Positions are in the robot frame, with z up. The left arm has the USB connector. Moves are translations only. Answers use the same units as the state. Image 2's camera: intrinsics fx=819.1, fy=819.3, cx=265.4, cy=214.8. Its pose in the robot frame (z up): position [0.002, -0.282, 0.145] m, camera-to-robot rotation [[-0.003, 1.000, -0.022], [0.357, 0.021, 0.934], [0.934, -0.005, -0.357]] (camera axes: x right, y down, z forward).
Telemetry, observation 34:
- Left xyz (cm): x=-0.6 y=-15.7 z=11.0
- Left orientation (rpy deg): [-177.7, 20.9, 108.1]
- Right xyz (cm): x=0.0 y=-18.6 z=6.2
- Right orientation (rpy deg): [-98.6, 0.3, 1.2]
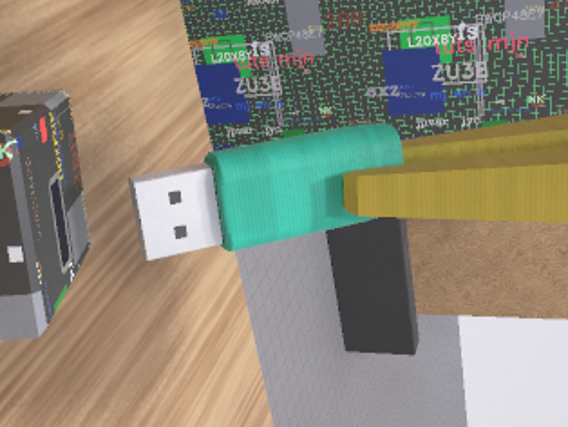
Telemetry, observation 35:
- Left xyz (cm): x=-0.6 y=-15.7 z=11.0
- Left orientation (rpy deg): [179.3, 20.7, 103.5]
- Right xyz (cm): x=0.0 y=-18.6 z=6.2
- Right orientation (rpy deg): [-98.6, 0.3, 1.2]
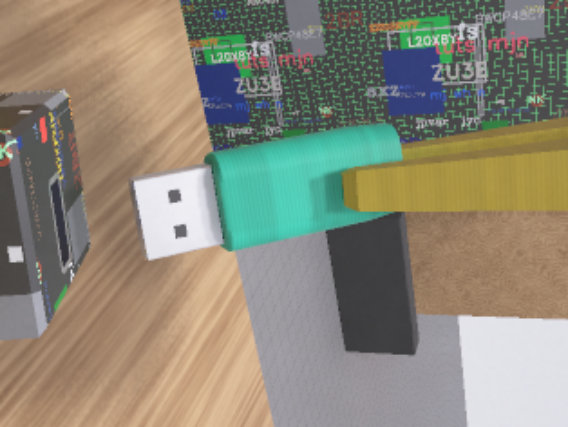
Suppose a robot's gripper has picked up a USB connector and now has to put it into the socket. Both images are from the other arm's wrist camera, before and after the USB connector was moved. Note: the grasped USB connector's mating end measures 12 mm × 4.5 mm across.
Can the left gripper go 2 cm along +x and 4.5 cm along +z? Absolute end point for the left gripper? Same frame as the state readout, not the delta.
x=1.4 y=-15.7 z=15.5
